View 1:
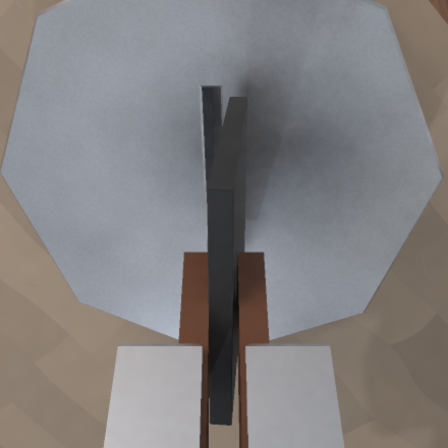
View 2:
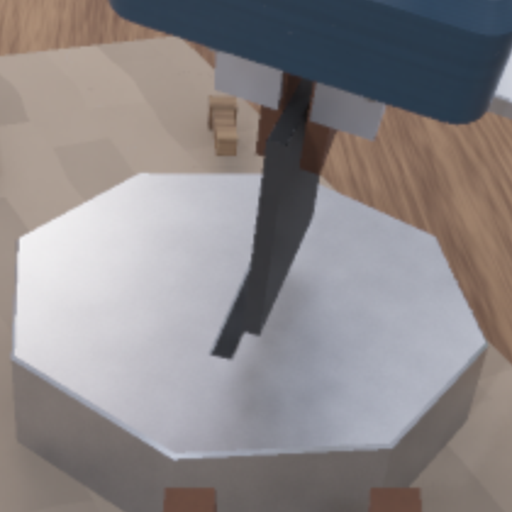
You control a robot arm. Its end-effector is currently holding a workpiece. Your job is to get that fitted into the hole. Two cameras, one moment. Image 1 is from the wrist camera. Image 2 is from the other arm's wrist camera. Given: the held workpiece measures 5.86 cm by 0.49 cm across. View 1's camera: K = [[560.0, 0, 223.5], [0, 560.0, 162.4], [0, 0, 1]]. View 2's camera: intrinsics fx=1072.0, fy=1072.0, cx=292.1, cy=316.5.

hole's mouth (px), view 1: (214, 180)
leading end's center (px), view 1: (237, 192)
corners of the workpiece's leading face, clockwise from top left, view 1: (229, 96), (247, 96), (244, 275), (228, 274)
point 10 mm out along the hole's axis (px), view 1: (210, 193)
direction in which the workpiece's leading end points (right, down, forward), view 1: [0.08, -0.39, 0.92]
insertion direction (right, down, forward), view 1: [0.11, -0.36, 0.93]
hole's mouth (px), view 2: (248, 293)
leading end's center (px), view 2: (279, 270)
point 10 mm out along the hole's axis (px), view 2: (251, 264)
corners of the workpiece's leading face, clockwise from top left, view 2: (297, 213), (313, 217), (259, 337), (241, 332)
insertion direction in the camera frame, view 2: [-0.11, 0.79, 0.61]
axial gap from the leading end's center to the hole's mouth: 9.8 mm
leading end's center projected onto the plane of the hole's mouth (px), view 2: (276, 298)
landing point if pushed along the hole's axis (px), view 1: (240, 179)
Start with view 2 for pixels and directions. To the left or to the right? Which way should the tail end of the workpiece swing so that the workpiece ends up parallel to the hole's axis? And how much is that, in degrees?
left, 1.1°
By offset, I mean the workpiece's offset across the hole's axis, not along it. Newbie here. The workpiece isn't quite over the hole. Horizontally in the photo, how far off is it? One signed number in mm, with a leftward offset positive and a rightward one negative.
-8.1 mm
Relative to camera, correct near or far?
Far
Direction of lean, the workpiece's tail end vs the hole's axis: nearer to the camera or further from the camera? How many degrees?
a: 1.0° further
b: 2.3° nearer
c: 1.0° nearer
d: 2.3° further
b
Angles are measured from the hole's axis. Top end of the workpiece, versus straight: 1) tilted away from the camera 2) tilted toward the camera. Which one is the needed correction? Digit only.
1
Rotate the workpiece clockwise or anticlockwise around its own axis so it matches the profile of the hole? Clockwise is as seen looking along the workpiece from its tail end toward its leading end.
anticlockwise
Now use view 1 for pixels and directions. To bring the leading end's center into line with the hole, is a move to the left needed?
yes
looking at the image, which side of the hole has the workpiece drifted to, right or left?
right
